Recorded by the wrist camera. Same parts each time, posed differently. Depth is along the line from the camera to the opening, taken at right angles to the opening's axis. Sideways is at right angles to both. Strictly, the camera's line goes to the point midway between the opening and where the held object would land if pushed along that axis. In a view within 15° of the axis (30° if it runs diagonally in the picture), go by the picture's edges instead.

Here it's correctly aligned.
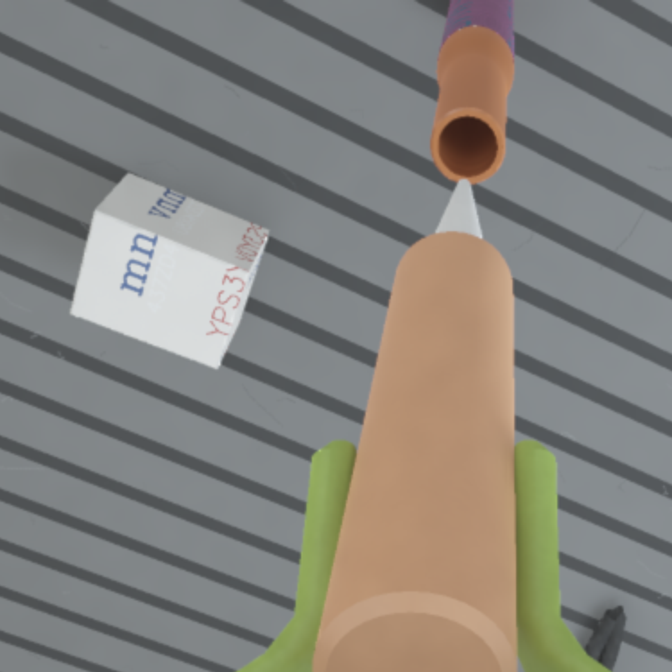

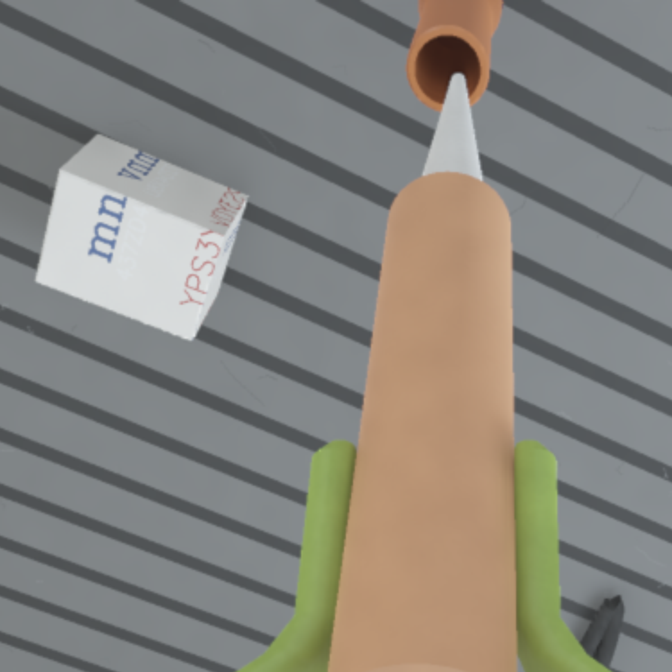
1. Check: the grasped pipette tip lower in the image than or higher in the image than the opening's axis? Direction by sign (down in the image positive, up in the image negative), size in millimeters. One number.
-1
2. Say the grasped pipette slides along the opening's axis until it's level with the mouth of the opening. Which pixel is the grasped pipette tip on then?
(460, 64)
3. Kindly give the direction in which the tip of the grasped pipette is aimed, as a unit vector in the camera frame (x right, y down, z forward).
[0.00, -0.71, 0.70]

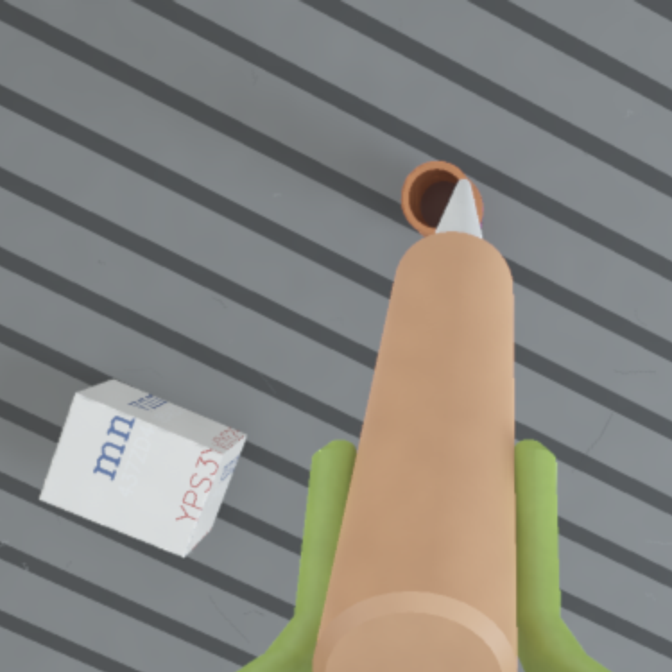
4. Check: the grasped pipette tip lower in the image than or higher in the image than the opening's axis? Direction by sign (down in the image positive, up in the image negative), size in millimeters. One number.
-1
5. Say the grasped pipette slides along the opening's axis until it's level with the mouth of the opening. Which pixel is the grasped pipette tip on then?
(466, 192)
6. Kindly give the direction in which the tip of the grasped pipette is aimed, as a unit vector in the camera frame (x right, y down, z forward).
[0.00, -0.56, 0.83]

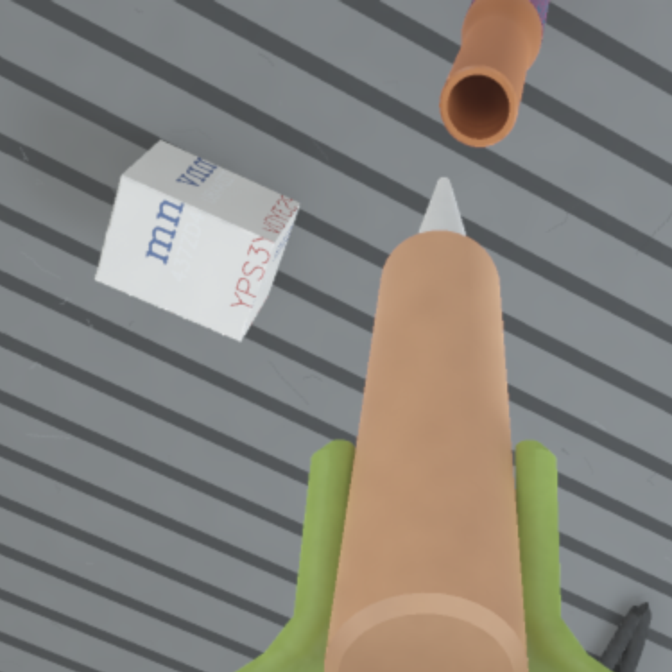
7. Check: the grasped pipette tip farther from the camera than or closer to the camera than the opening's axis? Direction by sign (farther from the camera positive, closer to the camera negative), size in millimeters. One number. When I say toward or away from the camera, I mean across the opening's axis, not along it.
8
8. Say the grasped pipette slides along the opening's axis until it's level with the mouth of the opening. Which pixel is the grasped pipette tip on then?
(454, 152)
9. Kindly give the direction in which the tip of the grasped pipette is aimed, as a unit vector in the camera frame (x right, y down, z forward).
[-0.03, -0.57, 0.82]

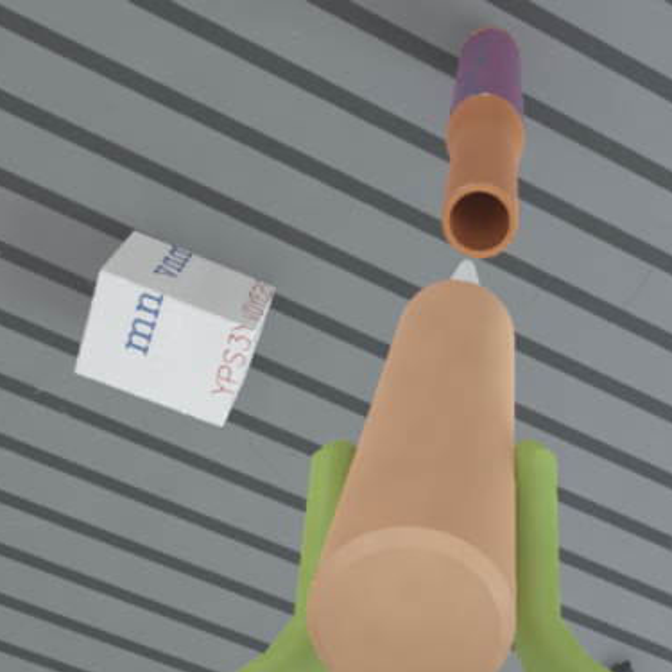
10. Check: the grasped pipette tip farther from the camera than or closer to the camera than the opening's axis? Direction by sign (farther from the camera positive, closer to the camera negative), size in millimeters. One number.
3
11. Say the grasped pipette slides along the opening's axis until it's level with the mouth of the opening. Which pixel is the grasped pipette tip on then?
(469, 240)
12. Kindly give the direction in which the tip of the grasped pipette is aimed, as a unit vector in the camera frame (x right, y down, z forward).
[0.00, -0.43, 0.90]
